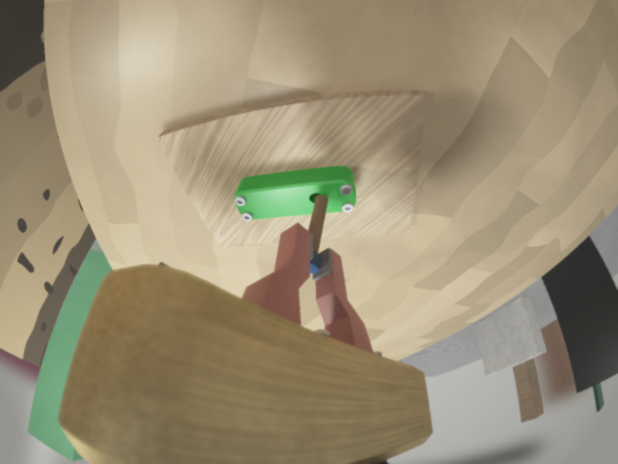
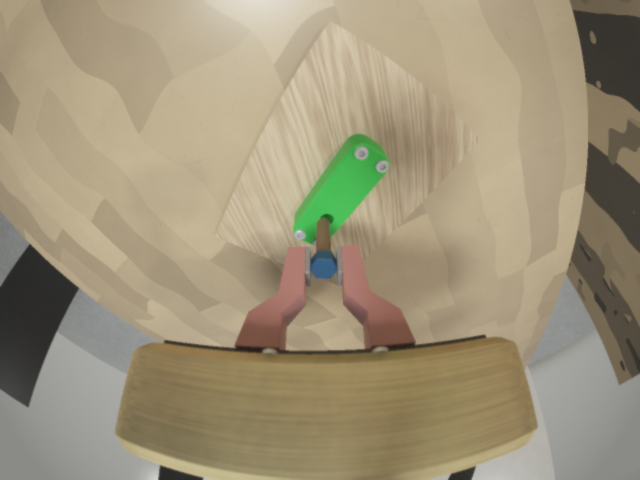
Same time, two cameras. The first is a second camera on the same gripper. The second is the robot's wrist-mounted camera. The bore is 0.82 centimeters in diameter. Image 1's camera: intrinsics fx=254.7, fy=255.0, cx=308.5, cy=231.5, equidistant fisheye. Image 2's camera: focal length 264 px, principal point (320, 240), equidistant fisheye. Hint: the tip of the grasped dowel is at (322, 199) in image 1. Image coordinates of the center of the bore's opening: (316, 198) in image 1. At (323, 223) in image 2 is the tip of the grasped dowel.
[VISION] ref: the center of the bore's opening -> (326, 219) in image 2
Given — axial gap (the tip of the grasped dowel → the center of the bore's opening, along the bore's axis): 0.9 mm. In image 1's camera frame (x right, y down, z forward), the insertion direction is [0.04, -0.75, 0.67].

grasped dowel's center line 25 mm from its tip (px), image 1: (314, 235)
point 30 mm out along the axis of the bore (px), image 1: (314, 238)
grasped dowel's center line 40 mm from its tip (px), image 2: (323, 264)
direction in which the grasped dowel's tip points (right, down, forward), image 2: [0.00, -0.51, 0.86]
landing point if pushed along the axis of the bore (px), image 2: (323, 222)
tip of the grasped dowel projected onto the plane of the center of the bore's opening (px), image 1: (322, 198)
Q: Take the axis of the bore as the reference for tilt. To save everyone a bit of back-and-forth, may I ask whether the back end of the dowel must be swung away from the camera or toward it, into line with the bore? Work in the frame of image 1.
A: Toward
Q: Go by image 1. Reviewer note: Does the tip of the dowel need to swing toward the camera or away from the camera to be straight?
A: The tip needs to swing 8° away from the camera.
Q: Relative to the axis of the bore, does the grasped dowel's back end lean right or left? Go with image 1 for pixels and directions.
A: left
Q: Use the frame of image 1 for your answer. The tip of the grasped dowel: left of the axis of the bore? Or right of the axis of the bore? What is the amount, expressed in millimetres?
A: right, 3 mm
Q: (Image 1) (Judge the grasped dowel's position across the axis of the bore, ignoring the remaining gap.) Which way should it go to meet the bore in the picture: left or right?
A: Left
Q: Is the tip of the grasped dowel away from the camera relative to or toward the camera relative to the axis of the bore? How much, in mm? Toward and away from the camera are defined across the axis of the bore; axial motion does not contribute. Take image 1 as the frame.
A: 0 mm
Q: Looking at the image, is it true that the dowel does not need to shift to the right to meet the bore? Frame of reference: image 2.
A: No
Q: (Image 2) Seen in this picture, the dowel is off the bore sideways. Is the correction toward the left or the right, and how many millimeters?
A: Toward the right, 2 mm
